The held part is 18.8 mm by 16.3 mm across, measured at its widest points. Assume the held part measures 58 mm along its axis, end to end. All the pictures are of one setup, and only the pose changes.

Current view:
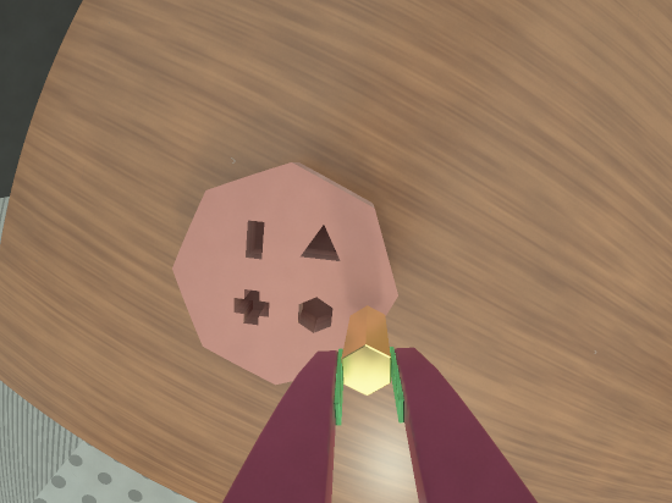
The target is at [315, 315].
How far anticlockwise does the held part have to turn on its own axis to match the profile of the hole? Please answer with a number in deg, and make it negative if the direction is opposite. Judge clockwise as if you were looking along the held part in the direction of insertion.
-9
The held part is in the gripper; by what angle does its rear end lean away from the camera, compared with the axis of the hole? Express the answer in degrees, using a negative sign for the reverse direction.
-6
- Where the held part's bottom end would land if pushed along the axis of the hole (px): [367, 317]
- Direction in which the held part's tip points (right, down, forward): [-0.03, -0.12, 0.99]
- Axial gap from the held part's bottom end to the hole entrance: 9 mm

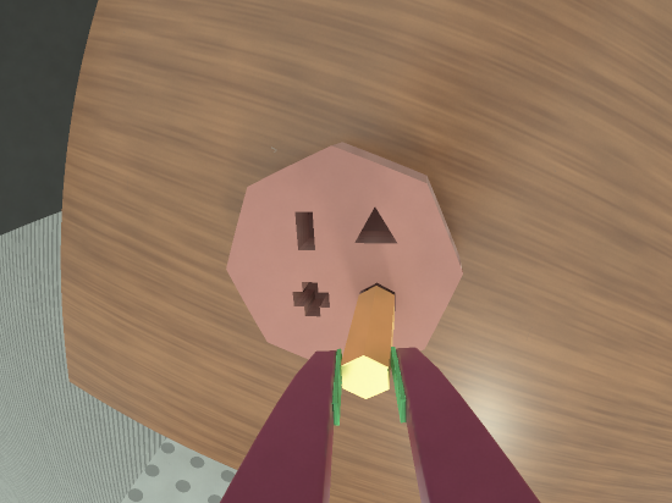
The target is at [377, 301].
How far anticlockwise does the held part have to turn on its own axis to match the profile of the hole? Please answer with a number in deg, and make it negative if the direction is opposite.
0
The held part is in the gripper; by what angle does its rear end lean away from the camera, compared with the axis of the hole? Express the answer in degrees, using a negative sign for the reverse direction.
0
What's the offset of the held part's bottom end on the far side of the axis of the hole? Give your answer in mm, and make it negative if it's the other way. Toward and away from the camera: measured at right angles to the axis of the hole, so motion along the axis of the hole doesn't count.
0
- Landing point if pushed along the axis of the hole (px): [377, 301]
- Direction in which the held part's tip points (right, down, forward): [0.06, -0.35, 0.94]
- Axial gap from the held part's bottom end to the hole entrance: 3 mm

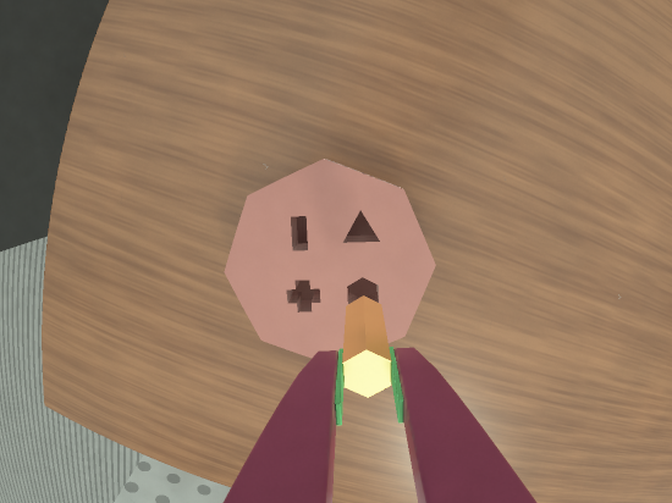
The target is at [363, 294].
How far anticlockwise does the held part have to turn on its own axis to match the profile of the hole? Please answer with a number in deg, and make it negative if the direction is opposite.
0
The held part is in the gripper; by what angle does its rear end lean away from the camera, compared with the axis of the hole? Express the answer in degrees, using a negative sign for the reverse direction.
0
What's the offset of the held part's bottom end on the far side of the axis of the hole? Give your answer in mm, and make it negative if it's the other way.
0
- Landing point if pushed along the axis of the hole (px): [363, 294]
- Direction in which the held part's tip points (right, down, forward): [-0.06, -0.23, 0.97]
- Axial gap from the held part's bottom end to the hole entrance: 30 mm

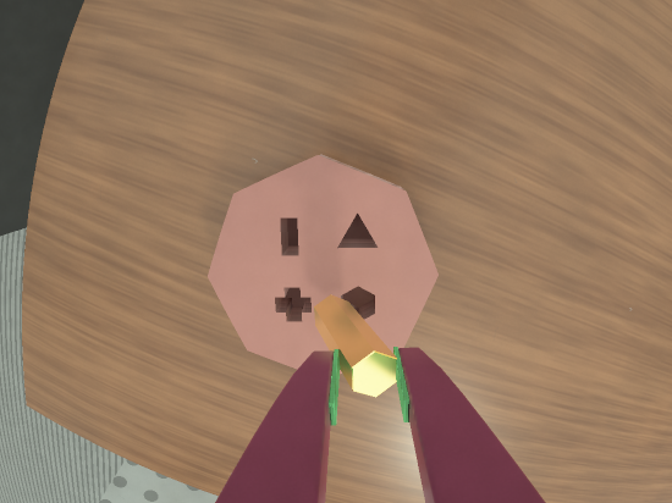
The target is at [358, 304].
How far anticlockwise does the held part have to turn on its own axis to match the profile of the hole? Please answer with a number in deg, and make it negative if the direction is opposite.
-2
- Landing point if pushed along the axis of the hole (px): [333, 303]
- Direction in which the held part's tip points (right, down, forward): [-0.36, -0.25, 0.90]
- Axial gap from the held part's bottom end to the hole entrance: 13 mm

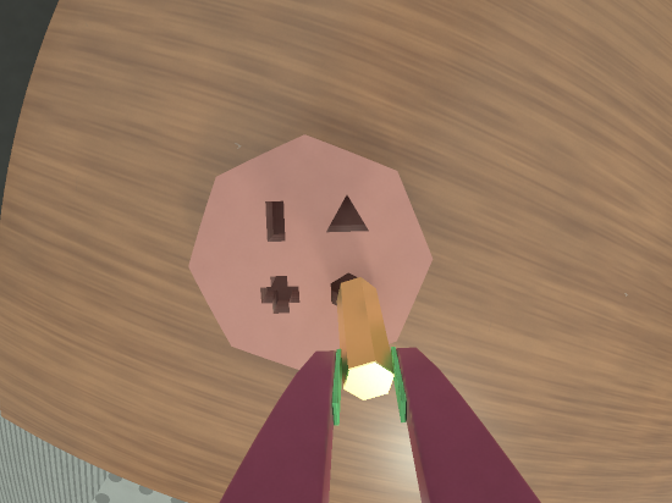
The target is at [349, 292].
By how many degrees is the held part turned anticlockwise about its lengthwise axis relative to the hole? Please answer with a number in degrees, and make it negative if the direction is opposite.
-13
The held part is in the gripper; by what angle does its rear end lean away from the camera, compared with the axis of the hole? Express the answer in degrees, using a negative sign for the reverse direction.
14
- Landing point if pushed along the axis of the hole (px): [355, 292]
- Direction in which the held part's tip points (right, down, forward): [-0.13, -0.45, 0.88]
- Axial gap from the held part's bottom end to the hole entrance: 3 mm

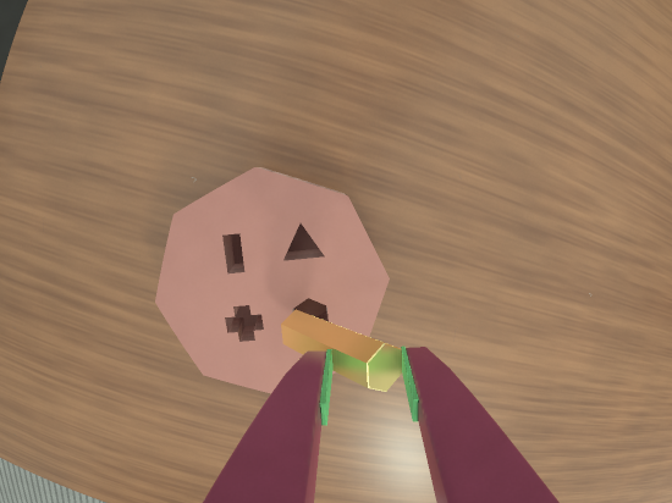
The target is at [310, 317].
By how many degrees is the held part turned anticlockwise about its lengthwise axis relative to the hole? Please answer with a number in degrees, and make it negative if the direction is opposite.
-2
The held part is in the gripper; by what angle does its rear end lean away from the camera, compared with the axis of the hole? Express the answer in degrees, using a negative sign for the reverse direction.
-5
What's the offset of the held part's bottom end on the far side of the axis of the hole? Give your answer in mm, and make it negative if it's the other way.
1
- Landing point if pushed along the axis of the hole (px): [297, 319]
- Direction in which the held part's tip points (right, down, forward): [-0.68, -0.11, 0.73]
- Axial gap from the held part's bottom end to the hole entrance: 12 mm

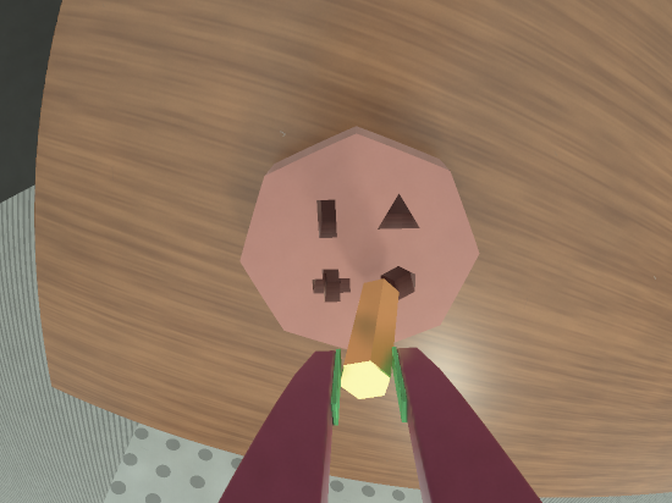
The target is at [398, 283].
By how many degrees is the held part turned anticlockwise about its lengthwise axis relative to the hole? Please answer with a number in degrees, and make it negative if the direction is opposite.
-14
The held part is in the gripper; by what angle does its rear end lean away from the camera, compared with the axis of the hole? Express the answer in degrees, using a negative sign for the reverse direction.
-1
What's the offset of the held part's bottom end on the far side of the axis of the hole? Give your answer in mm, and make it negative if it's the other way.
-2
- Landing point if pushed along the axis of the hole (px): [377, 283]
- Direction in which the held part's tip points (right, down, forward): [0.08, -0.44, 0.90]
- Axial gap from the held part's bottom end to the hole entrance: 11 mm
